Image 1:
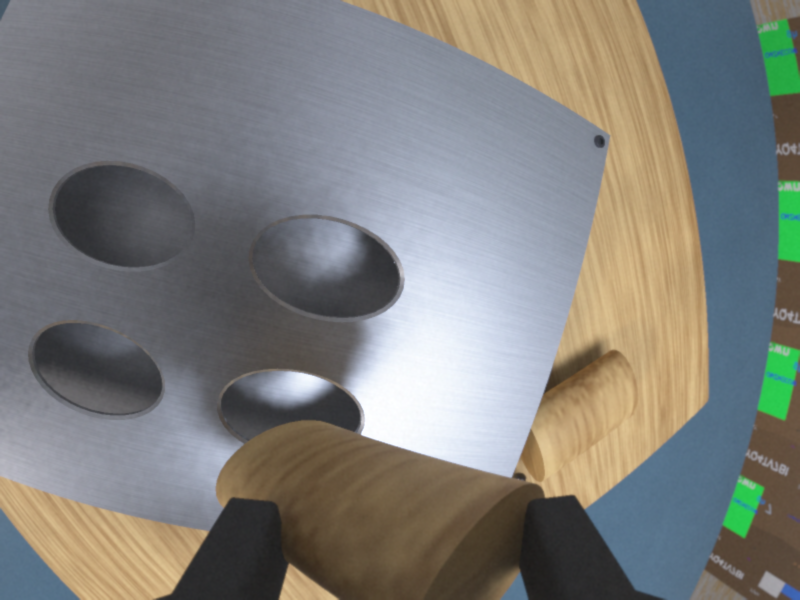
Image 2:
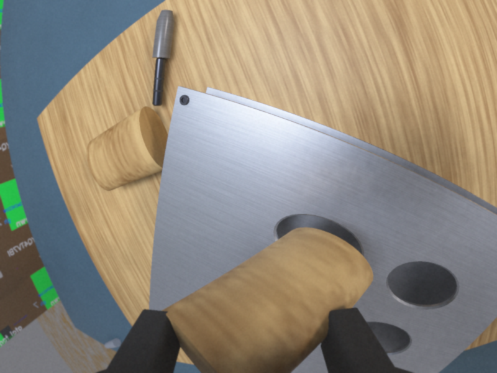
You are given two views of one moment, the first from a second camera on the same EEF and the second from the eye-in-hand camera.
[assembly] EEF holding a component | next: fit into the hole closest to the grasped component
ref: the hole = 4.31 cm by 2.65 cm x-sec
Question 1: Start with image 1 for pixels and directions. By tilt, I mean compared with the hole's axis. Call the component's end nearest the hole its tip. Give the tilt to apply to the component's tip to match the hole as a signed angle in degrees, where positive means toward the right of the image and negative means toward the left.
+29°
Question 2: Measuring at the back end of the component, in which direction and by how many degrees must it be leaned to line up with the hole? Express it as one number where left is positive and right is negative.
+29°
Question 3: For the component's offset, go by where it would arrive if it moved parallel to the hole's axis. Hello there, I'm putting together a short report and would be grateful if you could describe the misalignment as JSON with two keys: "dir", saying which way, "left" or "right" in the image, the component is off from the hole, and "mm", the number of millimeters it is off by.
{"dir": "left", "mm": 4.8}
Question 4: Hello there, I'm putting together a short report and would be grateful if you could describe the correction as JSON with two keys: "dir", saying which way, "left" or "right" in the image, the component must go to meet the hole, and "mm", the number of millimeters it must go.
{"dir": "right", "mm": 4.8}
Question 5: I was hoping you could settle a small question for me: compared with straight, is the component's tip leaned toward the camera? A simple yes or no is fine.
No
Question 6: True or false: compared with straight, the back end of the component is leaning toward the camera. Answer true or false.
true
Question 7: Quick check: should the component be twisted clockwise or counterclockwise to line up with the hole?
clockwise
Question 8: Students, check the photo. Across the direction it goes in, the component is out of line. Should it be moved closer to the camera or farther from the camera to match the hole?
Closer
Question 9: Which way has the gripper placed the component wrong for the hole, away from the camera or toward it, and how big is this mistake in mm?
Away from the camera, 5.6 mm.
